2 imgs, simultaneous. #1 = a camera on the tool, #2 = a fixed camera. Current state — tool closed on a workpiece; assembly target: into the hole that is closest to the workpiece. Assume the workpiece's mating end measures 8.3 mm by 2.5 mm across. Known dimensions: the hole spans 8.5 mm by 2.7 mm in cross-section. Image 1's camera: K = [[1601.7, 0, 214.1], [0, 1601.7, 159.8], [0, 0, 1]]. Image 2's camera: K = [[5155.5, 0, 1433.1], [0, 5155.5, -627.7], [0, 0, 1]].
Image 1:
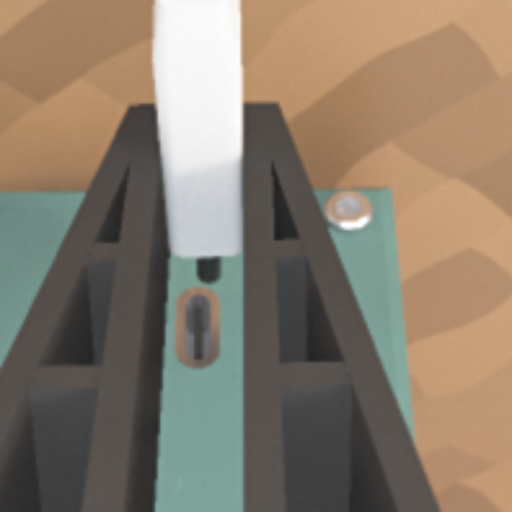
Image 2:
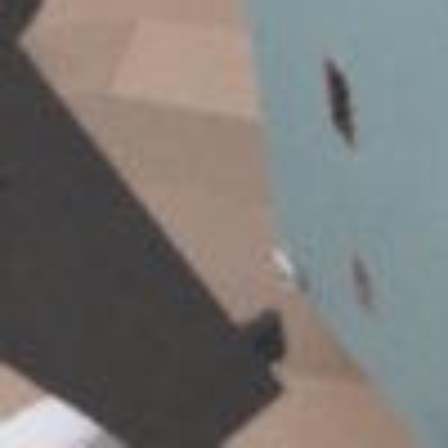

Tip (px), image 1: (209, 253)
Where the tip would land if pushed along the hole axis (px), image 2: (357, 288)
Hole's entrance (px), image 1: (197, 327)
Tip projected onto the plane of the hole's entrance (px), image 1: (210, 308)
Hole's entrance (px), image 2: (362, 283)

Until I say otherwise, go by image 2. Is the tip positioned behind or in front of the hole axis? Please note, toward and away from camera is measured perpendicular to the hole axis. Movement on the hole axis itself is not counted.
Behind

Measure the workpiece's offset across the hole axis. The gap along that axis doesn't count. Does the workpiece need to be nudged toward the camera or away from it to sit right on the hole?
Toward it
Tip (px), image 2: (280, 331)

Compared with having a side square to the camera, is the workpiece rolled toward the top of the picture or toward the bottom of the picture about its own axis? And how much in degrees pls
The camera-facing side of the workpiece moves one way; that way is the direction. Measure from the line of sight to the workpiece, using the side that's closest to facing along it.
Can't tell exactly from this view: somewhere between 53° up and 25° up. A closer look or another angle would help.
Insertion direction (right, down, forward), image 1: [0.02, 0.65, 0.76]
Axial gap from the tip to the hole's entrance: 9.8 mm
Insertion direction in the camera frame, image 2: [0.77, -0.39, 0.50]
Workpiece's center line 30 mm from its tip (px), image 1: (198, 49)
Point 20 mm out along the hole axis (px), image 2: (203, 371)
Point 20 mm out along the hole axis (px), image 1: (192, 209)
